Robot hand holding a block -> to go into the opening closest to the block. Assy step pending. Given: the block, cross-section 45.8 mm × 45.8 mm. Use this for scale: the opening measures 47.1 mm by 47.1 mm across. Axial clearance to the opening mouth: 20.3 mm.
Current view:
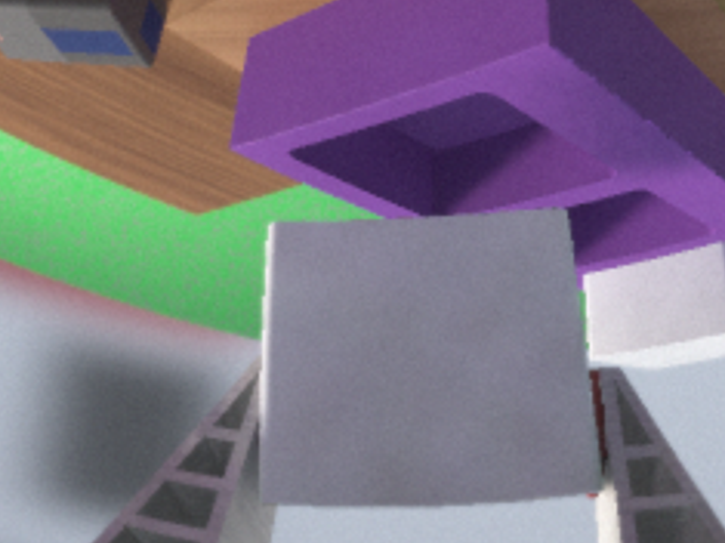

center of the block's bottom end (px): (427, 262)
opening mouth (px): (456, 168)
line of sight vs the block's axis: 72°
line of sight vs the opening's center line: 68°
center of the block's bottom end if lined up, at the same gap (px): (455, 269)
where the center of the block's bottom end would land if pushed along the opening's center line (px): (430, 158)
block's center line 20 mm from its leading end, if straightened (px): (425, 372)
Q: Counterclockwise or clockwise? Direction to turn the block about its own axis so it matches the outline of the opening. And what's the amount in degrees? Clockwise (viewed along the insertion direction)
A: 34° counterclockwise
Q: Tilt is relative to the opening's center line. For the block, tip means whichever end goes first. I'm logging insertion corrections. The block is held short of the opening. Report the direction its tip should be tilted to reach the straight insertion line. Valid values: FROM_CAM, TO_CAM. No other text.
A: TO_CAM
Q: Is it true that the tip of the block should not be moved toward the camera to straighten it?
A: No
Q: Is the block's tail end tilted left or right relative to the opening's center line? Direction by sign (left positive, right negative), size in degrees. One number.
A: -4
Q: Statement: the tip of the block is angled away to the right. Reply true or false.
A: false
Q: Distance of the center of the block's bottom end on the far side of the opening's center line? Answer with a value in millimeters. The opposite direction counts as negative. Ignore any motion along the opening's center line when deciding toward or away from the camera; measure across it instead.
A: -4.7
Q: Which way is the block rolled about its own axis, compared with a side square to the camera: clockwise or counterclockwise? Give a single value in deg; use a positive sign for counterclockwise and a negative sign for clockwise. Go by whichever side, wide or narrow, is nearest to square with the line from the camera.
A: 4
